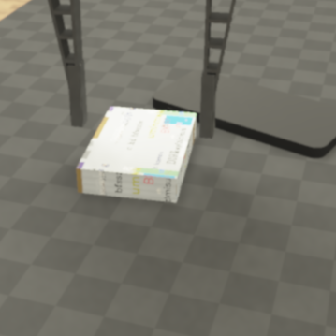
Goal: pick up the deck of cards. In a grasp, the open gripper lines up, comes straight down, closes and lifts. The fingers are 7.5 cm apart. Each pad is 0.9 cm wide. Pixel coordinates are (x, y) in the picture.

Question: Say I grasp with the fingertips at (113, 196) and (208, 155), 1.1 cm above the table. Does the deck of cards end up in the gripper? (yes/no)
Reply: no
